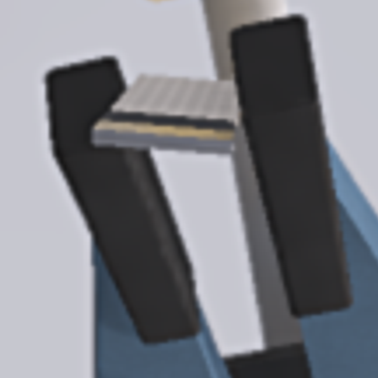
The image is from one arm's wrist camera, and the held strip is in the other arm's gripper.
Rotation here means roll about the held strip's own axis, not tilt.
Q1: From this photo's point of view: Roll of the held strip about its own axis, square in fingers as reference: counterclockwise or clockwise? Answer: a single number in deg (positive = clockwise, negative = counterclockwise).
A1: 17

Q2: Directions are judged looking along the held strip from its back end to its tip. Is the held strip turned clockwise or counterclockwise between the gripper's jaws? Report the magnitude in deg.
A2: 17 degrees counterclockwise

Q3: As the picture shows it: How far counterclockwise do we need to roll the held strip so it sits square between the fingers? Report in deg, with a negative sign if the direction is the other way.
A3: 17

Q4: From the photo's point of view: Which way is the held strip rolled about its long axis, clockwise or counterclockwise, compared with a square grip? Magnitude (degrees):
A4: 17 degrees clockwise
